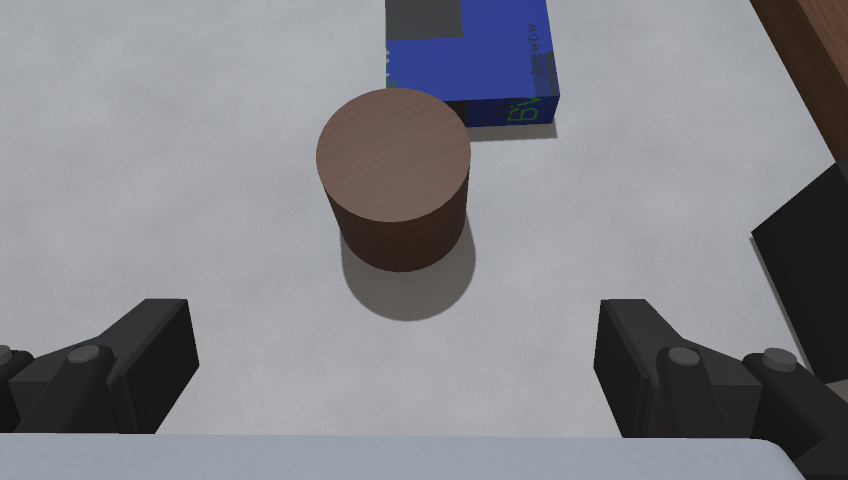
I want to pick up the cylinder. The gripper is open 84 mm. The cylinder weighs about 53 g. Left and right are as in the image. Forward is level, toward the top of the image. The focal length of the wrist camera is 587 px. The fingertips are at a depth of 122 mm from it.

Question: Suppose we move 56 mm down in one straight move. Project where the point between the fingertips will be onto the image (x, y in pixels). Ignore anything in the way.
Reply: (407, 378)

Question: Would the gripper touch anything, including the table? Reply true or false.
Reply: false
